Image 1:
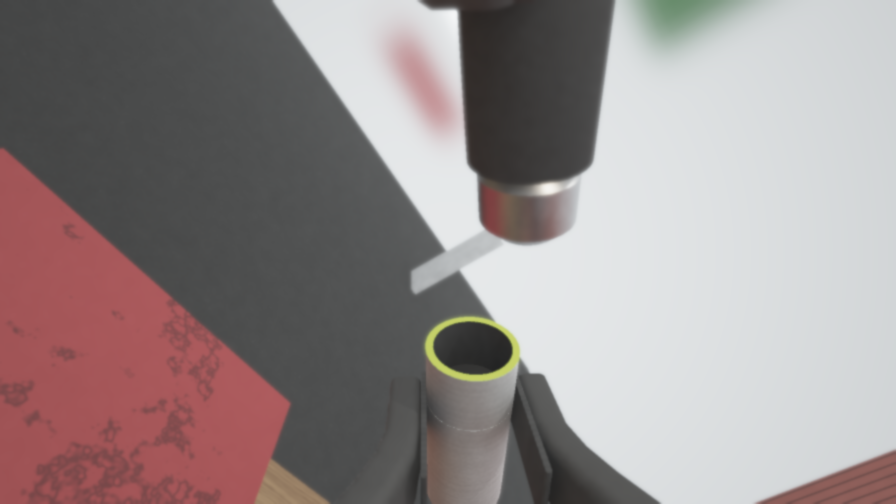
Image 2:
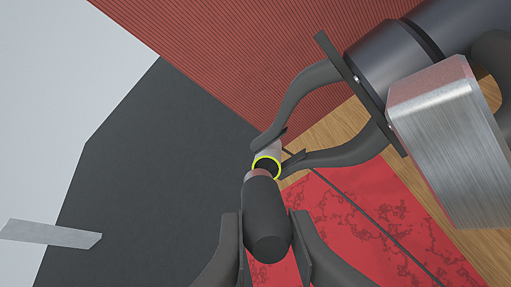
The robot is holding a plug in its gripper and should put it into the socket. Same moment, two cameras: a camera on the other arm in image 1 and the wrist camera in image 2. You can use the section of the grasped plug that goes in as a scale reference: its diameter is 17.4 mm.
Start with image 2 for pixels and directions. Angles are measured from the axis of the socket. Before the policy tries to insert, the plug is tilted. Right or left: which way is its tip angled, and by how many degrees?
Left, 11 degrees
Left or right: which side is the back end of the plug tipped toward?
Right
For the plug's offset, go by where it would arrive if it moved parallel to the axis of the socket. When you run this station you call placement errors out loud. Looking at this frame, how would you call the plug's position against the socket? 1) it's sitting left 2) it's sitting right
1
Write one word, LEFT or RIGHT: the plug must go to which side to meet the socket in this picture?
RIGHT
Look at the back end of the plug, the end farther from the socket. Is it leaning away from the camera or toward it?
Toward it
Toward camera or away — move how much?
7.5 mm away from the camera.
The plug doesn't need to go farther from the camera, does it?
Yes, it does.
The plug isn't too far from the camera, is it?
No, it isn't.
